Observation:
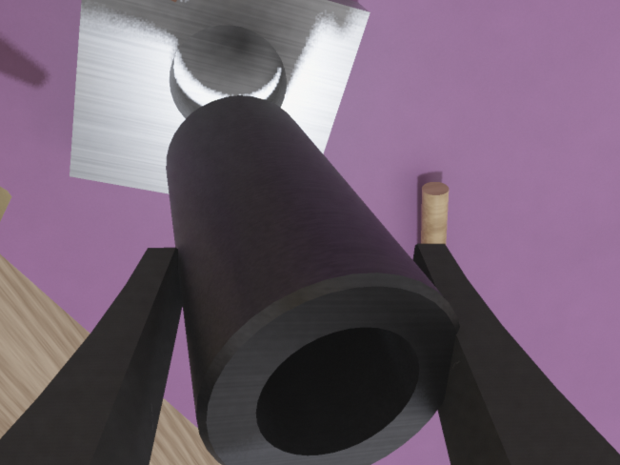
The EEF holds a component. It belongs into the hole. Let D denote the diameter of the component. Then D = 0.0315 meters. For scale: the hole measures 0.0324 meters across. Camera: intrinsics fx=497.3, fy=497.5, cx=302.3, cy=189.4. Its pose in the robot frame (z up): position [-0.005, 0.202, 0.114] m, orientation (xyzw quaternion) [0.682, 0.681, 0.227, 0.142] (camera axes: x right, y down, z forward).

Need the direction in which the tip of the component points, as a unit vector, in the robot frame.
[0.06, -0.17, -0.98]
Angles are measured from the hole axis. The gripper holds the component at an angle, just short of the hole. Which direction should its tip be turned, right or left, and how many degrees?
Right, 10 degrees
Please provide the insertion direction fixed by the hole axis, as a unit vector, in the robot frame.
[0.00, 0.00, -1.00]
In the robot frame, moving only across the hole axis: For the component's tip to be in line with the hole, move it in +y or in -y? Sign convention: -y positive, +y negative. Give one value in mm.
+2.4
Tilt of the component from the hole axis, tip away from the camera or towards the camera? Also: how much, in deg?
away, 4°
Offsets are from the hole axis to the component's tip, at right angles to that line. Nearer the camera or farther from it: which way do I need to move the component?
Nearer the camera.
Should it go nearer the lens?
Yes
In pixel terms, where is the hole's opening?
(228, 84)
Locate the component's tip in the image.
(239, 164)
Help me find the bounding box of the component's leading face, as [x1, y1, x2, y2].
[165, 95, 306, 226]
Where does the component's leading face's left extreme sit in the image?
(166, 168)
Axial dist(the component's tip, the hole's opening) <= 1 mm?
no
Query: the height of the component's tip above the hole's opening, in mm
36.7 mm
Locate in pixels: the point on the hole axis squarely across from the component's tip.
(226, 139)
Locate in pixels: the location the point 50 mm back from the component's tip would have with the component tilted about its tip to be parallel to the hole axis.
(241, 333)
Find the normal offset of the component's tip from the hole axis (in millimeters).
6.6 mm
